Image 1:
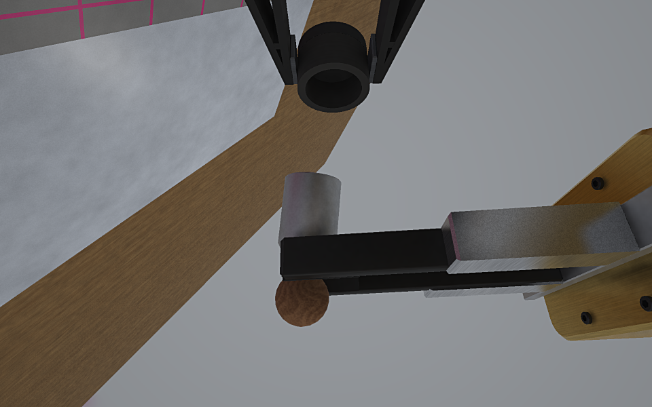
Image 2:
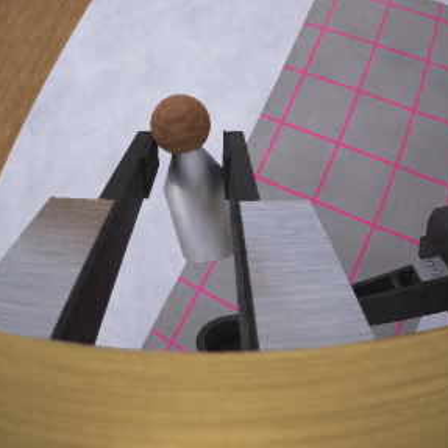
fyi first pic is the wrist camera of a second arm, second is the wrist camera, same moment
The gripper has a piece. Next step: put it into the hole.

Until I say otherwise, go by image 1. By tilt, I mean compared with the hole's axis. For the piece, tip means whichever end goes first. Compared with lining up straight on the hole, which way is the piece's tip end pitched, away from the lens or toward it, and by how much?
Toward the lens, 11.9°
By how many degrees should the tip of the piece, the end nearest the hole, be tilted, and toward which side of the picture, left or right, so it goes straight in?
5.9° to the left
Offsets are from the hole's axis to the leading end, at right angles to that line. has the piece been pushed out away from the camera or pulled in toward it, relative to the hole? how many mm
pushed out away from the camera, 8 mm
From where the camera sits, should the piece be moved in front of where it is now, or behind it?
in front
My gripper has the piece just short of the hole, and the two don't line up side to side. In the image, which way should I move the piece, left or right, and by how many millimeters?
Right, 10 mm
